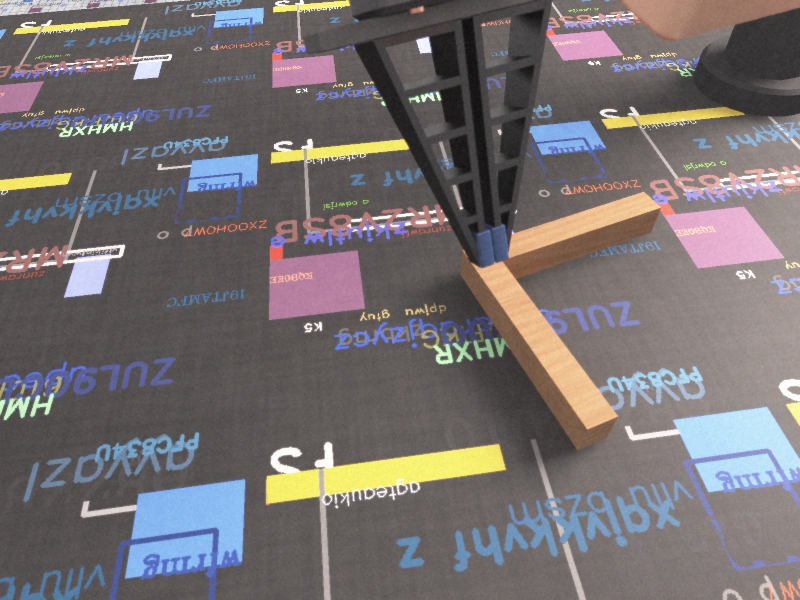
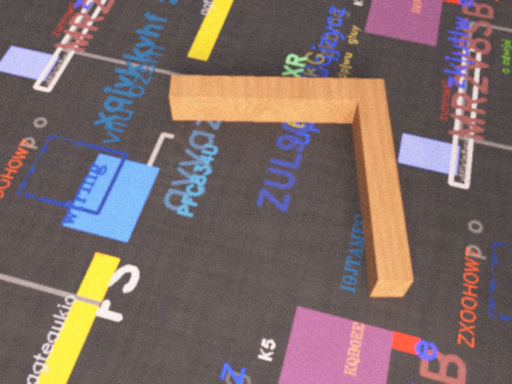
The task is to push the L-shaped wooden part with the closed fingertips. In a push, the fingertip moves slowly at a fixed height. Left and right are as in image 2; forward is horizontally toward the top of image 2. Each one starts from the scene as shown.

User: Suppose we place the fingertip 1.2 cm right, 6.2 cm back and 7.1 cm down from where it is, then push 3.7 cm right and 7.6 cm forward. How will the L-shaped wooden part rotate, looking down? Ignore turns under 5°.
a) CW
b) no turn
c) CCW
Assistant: a

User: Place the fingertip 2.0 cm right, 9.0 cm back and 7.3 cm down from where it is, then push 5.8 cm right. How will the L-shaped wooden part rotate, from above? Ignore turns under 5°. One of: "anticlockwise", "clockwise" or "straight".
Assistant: anticlockwise
